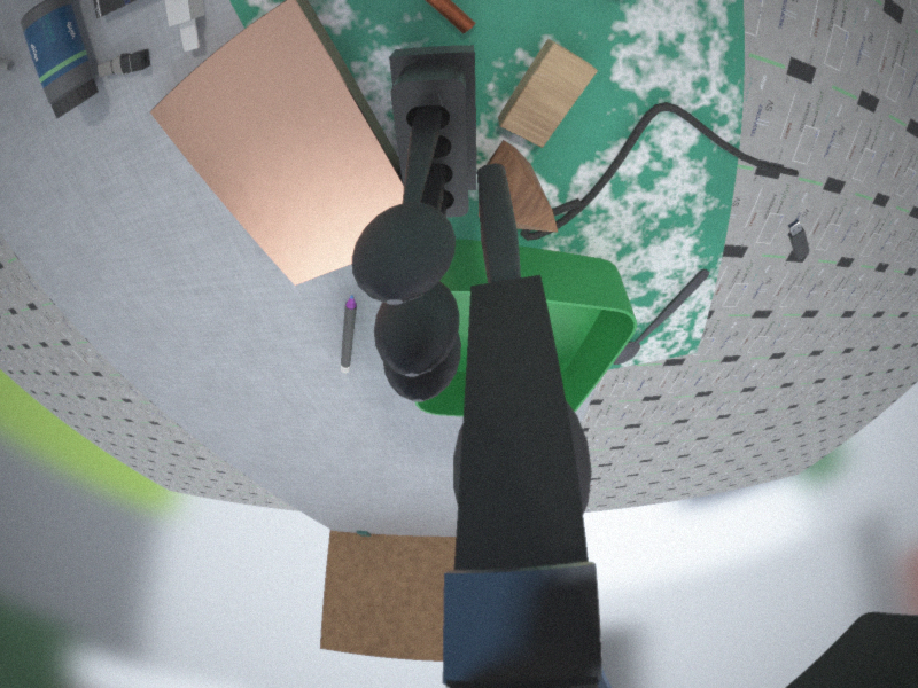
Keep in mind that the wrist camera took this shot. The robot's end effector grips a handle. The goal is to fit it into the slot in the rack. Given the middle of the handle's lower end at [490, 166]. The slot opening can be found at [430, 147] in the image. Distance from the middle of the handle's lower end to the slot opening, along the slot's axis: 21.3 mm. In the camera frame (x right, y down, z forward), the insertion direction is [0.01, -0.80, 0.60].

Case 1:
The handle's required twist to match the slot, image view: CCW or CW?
CW
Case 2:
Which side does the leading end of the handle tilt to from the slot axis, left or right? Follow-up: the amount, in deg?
0.3° right
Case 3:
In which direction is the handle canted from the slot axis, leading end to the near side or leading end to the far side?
Far side
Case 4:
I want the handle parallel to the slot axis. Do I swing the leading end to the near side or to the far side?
Near side
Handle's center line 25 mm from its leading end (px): [493, 193]
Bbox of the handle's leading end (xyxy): [482, 163, 498, 170]
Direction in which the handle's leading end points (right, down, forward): [0.01, -0.76, 0.65]
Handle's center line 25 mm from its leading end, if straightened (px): [494, 196]
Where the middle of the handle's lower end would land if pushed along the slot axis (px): [487, 147]
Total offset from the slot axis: 27.4 mm
